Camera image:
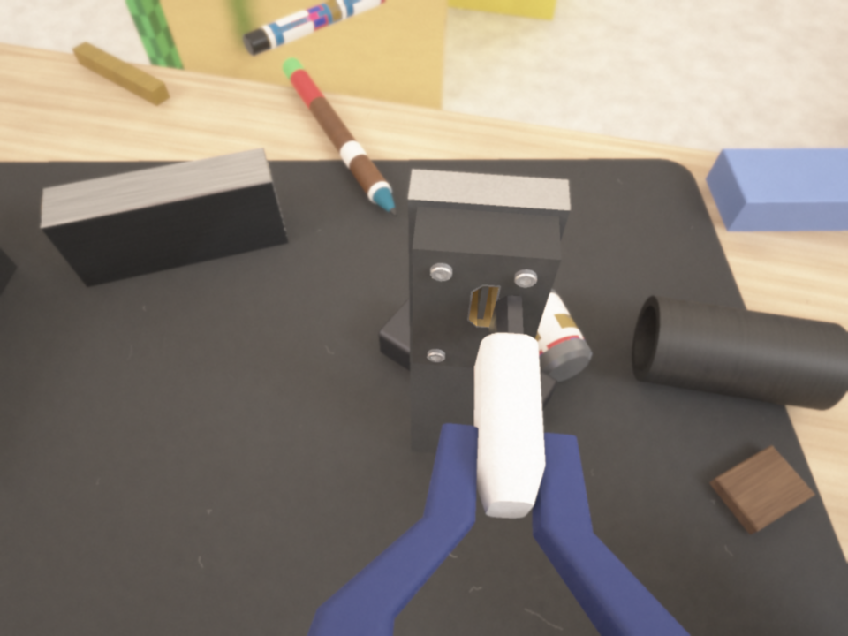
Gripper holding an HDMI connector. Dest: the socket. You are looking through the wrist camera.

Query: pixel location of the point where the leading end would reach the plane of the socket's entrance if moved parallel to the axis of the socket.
[503, 304]
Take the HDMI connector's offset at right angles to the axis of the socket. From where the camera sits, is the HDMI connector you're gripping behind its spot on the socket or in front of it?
In front
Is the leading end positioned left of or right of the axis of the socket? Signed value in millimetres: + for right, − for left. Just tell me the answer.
4
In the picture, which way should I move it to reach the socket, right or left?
left
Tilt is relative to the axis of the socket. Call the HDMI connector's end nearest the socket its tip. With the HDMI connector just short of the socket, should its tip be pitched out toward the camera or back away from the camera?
Back away from the camera
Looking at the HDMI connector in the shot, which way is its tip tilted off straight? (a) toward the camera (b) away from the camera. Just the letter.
a
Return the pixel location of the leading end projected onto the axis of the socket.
[482, 316]
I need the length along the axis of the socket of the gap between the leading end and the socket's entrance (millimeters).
2 mm
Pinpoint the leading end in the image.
[503, 314]
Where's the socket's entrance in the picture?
[482, 307]
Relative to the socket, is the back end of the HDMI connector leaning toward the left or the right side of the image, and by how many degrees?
Toward the right side, 2 degrees
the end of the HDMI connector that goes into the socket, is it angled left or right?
left
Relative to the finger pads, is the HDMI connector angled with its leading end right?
No
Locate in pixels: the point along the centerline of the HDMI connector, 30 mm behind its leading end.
[507, 462]
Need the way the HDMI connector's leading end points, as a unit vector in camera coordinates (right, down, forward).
[0.05, -0.85, 0.53]
